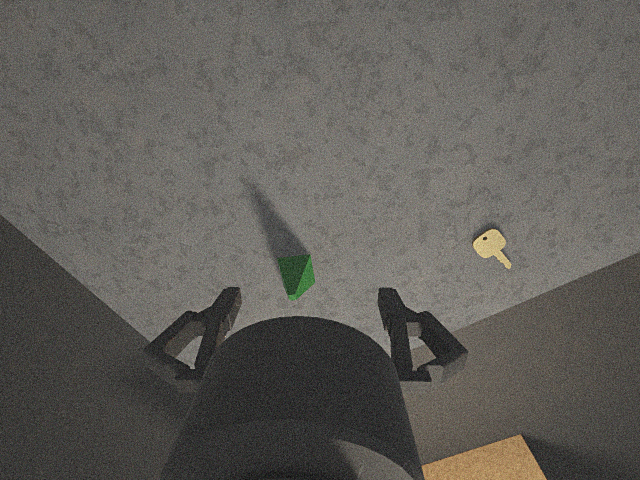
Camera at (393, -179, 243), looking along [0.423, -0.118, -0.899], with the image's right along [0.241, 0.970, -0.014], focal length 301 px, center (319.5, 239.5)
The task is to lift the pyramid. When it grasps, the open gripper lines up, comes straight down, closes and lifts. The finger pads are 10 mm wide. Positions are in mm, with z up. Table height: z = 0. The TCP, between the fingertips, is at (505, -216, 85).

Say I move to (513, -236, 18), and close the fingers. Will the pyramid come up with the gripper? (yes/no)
no

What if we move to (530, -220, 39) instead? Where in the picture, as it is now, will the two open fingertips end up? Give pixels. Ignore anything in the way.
(262, 287) and (370, 287)

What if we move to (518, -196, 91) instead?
(276, 312) and (415, 313)

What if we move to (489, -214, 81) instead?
(237, 272) and (376, 272)

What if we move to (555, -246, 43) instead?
(241, 319) and (344, 319)
